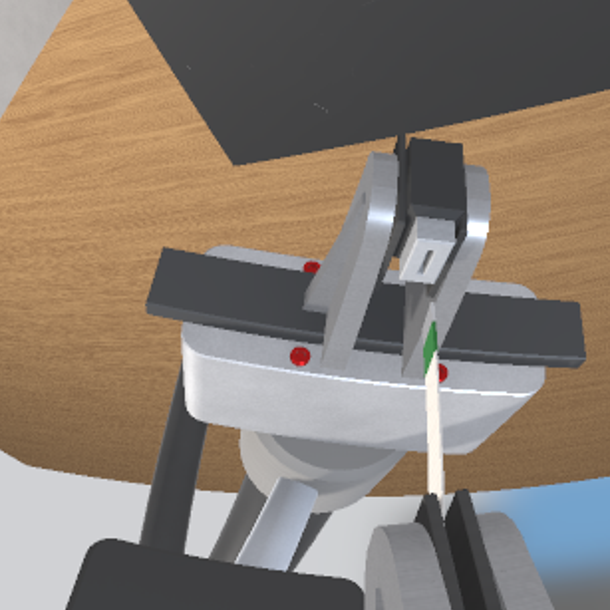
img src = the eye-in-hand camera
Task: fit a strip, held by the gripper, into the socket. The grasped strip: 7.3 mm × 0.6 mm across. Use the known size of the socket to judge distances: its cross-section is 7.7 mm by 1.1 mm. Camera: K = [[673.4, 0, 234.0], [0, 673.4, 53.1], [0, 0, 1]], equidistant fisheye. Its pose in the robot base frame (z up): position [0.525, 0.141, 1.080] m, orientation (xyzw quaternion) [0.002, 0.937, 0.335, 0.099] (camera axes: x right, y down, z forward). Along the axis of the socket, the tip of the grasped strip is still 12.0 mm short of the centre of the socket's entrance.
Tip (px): (428, 316)
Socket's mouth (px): (426, 263)
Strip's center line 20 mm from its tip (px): (433, 418)
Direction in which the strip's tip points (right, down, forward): [0.15, -0.47, 0.87]
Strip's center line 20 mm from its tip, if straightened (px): (424, 429)
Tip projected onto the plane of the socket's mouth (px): (428, 256)

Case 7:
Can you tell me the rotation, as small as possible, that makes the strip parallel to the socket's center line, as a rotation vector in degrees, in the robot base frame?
[-11, 2, 0]

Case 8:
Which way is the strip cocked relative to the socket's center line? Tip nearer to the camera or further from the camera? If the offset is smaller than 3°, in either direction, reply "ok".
Further

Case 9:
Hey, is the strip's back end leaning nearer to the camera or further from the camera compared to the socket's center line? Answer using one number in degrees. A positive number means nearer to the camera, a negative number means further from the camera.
+11

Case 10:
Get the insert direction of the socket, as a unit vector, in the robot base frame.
[0.00, 0.00, -1.00]

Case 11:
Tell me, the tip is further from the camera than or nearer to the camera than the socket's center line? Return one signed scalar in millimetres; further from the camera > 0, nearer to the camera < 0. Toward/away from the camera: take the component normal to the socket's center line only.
-2.2

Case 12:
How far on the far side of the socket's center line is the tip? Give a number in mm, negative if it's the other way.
-2.2

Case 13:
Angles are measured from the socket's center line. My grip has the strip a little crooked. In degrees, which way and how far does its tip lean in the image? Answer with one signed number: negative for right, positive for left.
4°

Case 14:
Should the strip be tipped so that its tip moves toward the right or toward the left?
Its tip should move toward the right.
